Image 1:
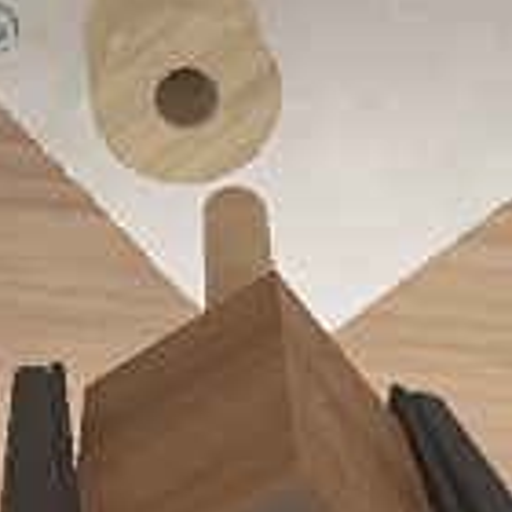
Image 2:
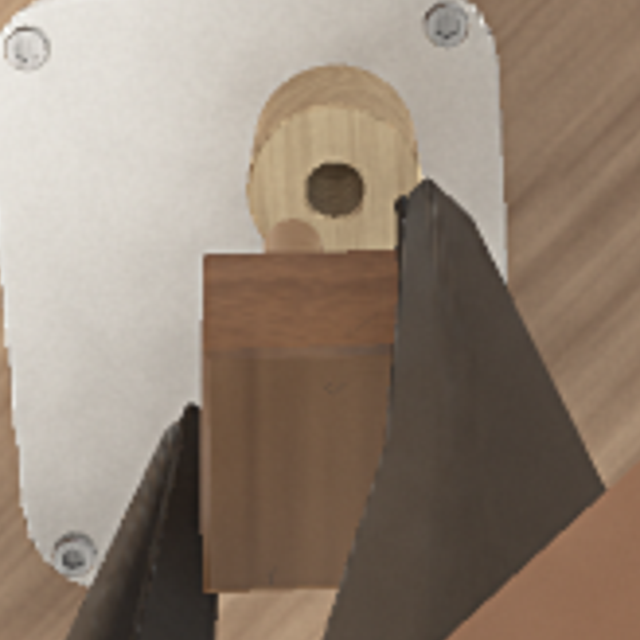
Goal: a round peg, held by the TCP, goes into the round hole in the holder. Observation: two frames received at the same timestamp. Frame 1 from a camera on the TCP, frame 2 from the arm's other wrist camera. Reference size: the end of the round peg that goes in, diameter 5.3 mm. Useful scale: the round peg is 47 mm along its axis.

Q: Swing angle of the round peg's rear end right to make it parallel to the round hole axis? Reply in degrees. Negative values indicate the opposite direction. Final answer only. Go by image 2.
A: -4

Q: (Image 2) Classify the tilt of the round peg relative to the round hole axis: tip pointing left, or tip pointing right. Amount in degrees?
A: Left, 4°

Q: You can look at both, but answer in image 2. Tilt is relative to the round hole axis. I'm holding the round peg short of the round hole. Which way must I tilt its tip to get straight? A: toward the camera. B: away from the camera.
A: A

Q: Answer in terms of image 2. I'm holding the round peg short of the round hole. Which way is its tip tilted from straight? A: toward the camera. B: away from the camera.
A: B

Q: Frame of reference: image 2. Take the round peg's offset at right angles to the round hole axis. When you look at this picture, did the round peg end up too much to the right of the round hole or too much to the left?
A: left
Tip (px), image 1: x=235, y=213
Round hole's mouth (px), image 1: x=187, y=99
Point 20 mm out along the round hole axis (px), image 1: x=216, y=207
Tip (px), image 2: x=292, y=247
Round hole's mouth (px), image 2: x=335, y=190
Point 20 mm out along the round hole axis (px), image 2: x=334, y=267
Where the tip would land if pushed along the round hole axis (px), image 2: x=297, y=189
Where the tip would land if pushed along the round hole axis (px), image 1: x=210, y=129

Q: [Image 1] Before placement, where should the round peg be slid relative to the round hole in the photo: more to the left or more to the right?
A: It should be slid more to the left.

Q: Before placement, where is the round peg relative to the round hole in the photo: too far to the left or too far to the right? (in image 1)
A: It's too far to the right.

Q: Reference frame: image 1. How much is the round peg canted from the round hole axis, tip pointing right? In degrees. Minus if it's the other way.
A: +6

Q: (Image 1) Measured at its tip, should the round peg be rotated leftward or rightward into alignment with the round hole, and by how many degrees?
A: Leftward, 6°
